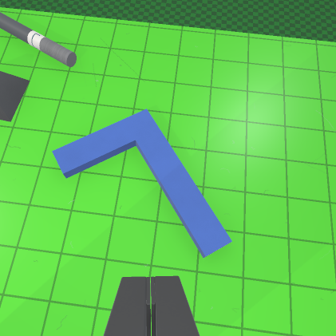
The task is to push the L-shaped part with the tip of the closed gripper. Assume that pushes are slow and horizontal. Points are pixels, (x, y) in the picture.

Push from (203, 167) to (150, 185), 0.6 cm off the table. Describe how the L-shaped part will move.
It slides, and turns clockwise by about 25° (seen from above).
